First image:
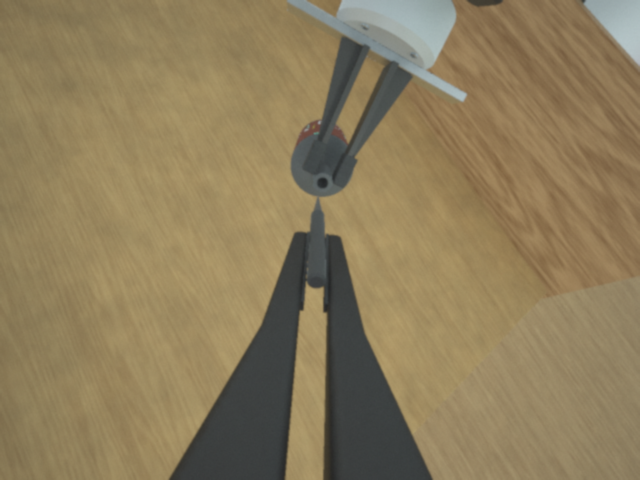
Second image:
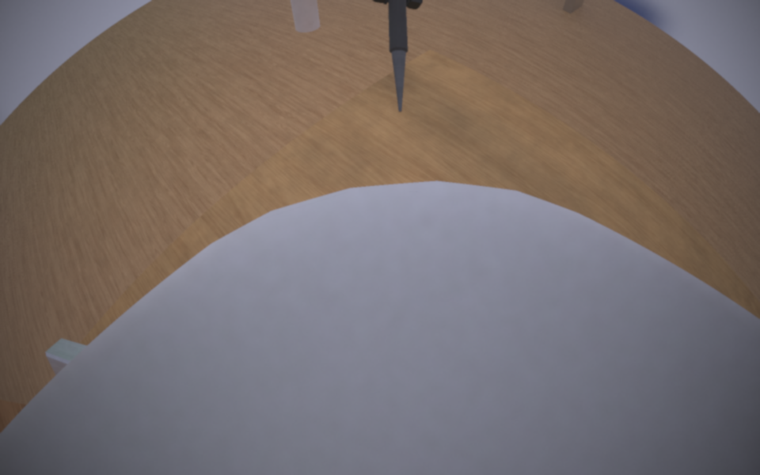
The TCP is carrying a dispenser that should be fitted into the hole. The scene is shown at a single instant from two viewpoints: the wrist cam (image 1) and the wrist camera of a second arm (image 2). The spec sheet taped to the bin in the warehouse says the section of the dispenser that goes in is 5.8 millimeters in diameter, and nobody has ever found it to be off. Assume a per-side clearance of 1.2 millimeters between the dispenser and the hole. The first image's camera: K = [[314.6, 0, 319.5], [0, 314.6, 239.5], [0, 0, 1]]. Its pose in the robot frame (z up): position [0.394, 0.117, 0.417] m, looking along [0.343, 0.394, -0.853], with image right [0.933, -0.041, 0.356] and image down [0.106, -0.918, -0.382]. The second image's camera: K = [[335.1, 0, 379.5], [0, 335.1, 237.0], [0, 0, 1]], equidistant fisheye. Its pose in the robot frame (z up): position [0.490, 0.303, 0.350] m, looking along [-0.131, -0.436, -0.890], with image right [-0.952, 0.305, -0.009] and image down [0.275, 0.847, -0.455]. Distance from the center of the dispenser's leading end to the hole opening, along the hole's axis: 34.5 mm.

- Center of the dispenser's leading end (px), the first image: [317, 197]
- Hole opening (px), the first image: [322, 183]
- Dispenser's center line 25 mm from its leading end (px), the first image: [317, 215]
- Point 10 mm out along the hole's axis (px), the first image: [322, 187]
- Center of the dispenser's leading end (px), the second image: [400, 111]
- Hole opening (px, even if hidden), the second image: [390, 203]
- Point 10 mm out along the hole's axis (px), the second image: [390, 176]
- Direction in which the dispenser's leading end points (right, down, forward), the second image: [0.01, 0.99, 0.11]
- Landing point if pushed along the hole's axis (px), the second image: [400, 203]
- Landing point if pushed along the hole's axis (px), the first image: [318, 180]
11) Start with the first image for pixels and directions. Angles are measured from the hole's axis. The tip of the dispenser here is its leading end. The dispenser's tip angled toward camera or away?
toward
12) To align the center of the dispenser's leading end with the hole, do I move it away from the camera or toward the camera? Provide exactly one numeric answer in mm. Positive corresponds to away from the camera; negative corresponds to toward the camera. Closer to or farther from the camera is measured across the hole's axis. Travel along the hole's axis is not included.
1.9
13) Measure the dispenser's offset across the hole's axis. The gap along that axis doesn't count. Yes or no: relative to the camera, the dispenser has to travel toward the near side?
No
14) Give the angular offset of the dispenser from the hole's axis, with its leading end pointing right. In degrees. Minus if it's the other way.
0
